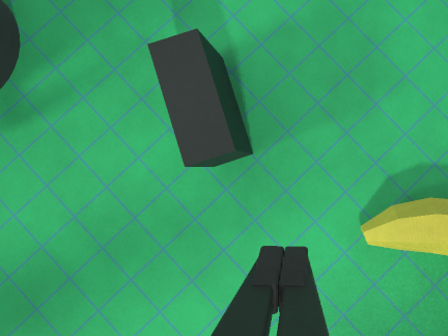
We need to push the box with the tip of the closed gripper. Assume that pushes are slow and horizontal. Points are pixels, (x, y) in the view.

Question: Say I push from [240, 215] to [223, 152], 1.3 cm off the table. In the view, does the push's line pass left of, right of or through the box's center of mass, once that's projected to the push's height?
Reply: Through it

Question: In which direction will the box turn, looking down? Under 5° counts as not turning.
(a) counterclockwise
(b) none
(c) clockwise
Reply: b
